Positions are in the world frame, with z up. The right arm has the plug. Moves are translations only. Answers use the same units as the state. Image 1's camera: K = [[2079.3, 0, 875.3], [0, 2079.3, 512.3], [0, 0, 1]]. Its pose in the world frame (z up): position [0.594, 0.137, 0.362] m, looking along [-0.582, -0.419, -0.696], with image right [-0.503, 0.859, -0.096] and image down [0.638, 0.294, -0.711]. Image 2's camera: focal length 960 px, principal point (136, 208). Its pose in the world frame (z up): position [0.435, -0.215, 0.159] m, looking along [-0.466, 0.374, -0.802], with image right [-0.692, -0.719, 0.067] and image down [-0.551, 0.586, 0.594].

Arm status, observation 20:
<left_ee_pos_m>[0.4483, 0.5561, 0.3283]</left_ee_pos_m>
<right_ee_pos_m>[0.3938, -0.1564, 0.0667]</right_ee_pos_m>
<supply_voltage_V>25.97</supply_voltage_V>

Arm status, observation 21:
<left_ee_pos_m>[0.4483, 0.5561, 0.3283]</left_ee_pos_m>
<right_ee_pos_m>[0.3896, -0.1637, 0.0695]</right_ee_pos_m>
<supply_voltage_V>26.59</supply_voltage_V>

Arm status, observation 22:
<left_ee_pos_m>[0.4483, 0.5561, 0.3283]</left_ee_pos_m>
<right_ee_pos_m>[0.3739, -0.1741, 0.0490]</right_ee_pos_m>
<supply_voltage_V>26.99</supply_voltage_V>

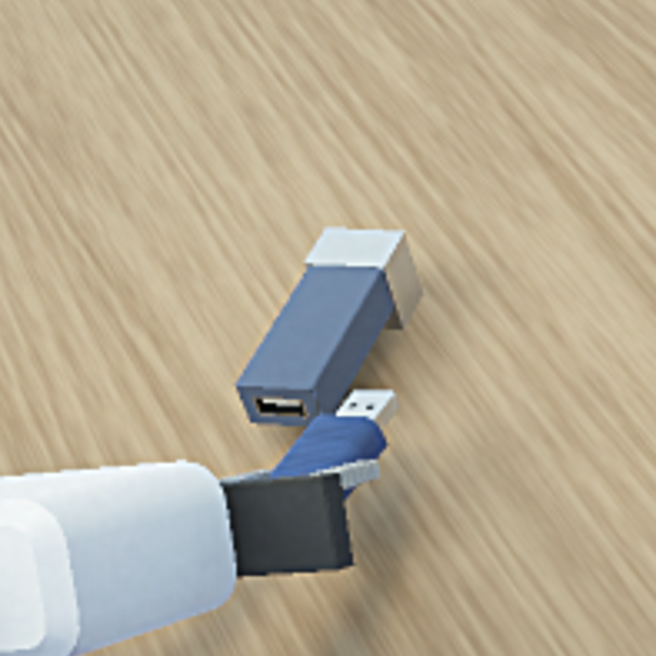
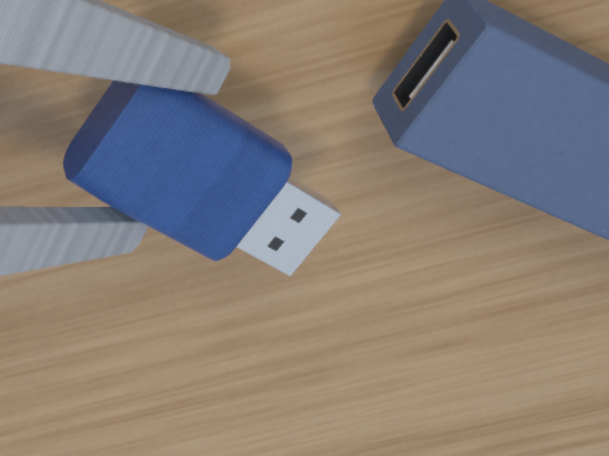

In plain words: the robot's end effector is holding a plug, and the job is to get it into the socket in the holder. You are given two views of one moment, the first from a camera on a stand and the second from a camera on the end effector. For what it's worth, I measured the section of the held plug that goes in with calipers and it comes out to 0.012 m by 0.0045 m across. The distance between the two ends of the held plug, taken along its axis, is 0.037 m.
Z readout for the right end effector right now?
0.0490 m
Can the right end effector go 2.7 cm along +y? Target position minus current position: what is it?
[0.0000, 0.0270, 0.0000]
